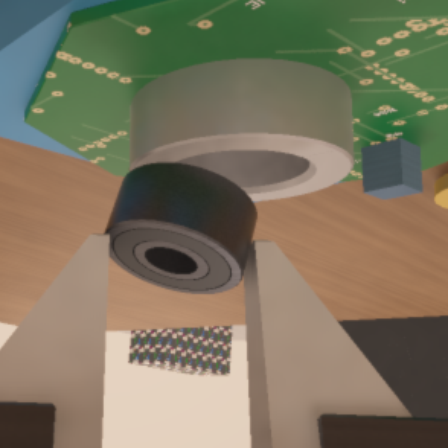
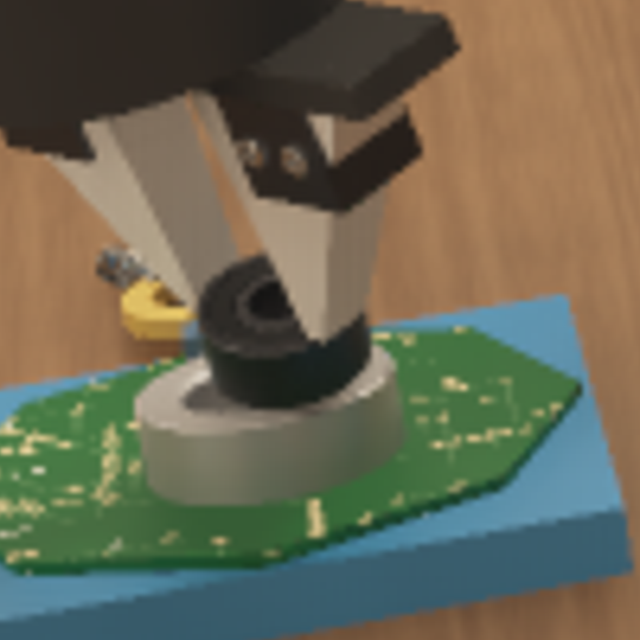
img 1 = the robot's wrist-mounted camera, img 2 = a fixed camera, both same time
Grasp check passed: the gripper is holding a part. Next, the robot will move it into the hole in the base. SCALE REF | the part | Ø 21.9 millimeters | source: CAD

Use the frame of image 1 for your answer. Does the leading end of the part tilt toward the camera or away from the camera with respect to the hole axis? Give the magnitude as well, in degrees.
Away, 18°

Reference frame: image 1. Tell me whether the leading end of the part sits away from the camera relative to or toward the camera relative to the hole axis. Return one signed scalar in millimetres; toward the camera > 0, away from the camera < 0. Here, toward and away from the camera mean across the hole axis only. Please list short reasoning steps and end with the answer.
Image 1: leading end at x=187, y=204, hole at x=238, y=174
Image 2: leading end at x=290, y=355, hole at x=264, y=381
Let g be the gap along the axis, d the offset away from image 1's camera, and s the offset to the right in image 1
s ≈ -8.0 mm
In image 1 it looks 4.4 mm out along the axis: 0.96 g + 0.29 d + 0.01 s = 4.4
In image 2 it looks 4.0 mm across the axis (right is positive): 0.68 d - 0.73 s = 4.0
Solving: g = 5.5 mm, d = -2.7 mm
Answer: 2.7

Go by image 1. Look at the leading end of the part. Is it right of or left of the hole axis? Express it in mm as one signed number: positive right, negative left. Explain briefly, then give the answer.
Leading end at x=187, y=204, hole at x=238, y=174
Gap along the axis ≈ 5.5 mm
Pushed straight in, it lands at x=187, y=170
Its miss has a component of 50.4 px left
Scale that way ≈ 6.33 px/mm
Offset = 50.4 / 6.33 = 8.0 mm
Answer: -8.0

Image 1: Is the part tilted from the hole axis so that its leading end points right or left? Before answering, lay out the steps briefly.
Leading end at x=187, y=204
10 mm back along its center line: x=171, y=259
If it were straight, that would be at x=187, y=267
The difference has a component of 15.1 px left
At about 6.56 px/mm, that's 15.1 / 6.56 = 2.3 mm
Its tail end leans asin(2.3 / 10) = 13° that way, so its leading end points right
Answer: Right
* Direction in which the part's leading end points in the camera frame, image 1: [0.30, -0.86, 0.42]
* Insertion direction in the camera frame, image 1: [0.03, -0.98, 0.18]
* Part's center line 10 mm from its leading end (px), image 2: x=279, y=301
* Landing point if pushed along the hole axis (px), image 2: x=297, y=393

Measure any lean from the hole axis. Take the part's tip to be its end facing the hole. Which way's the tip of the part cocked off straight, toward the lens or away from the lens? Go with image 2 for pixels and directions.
Away

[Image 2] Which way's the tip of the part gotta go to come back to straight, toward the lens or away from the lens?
Toward
